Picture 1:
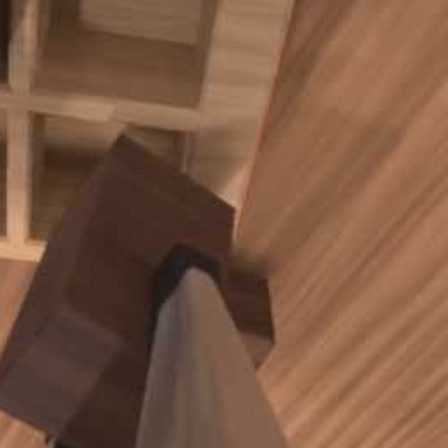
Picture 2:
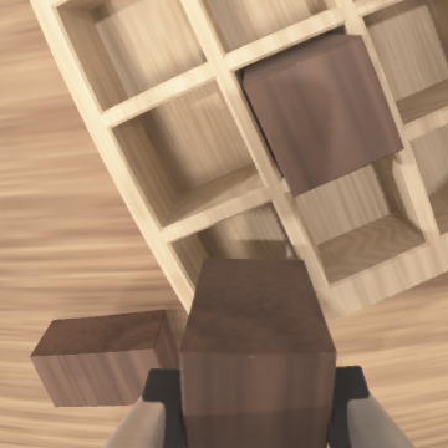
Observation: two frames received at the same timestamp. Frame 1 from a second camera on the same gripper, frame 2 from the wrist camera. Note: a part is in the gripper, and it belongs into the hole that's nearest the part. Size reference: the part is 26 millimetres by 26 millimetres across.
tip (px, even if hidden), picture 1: [142, 217]
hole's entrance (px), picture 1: [106, 191]
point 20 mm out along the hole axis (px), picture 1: [100, 254]
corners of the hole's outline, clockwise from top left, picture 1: [32, 113], [193, 135], [170, 258], [28, 241]
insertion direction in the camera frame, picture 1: [0.00, -0.71, 0.71]
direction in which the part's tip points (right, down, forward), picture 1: [0.11, -0.64, 0.76]
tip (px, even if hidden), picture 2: [253, 303]
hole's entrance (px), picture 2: [243, 269]
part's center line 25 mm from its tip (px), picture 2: [254, 348]
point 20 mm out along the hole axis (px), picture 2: [242, 308]
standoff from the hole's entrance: 6.5 mm
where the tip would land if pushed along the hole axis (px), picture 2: [252, 291]
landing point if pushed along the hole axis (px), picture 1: [143, 198]

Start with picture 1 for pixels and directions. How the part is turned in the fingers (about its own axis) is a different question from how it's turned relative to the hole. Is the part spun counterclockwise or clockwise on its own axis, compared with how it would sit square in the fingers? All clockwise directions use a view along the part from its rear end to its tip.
clockwise

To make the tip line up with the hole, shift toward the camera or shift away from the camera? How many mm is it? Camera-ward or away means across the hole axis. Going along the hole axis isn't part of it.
0.9 mm toward

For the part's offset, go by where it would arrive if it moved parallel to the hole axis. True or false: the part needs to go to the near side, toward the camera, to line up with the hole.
True

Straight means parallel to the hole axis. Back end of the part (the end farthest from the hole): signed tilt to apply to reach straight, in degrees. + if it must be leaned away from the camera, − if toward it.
4°

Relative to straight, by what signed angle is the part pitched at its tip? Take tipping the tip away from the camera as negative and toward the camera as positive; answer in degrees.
-4°

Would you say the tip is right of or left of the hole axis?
right

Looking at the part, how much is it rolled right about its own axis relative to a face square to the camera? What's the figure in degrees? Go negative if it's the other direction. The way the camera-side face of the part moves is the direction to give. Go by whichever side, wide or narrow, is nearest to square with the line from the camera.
20

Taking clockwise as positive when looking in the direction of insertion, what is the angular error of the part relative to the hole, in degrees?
25°

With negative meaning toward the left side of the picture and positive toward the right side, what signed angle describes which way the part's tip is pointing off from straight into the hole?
+7°

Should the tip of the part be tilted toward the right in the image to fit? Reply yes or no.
no
